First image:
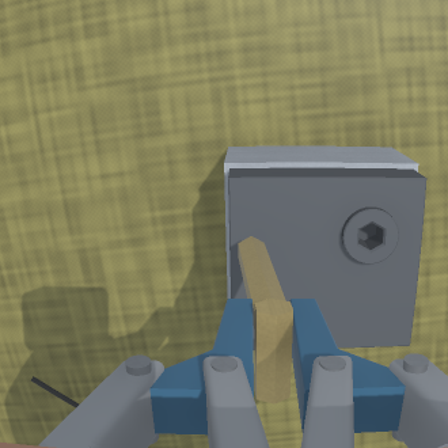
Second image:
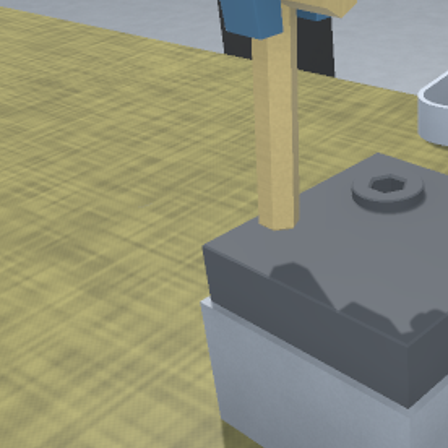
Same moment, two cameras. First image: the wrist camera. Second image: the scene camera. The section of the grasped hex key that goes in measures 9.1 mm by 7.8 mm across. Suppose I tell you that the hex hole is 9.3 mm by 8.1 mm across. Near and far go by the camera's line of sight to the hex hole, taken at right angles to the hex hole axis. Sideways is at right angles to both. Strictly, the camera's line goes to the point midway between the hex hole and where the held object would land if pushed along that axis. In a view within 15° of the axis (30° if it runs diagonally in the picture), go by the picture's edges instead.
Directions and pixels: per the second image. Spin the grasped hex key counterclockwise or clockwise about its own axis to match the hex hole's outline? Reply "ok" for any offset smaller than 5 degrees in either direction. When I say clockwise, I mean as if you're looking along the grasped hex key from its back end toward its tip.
ok
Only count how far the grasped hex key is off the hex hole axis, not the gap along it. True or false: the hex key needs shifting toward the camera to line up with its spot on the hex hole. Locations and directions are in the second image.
False
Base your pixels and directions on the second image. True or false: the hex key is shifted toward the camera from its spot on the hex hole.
True
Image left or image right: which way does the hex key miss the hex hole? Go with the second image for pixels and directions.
Image left
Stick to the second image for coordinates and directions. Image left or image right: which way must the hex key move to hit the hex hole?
Image right
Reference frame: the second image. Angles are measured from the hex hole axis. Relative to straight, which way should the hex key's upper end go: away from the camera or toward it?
Its upper end should go toward the camera.
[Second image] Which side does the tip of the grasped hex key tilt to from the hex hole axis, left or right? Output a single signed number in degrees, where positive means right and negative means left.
-4
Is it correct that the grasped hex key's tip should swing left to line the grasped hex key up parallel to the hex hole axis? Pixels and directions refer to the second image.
no
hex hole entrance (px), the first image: (371, 237)
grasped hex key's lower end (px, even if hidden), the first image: (250, 249)
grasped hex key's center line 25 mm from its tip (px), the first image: (260, 280)
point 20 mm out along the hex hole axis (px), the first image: (385, 258)
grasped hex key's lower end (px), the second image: (279, 223)
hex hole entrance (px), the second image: (387, 183)
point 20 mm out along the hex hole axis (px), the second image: (385, 109)
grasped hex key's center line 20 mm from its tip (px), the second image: (277, 136)
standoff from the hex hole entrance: 6.5 mm
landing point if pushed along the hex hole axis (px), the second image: (282, 248)
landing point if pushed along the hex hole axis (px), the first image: (250, 242)
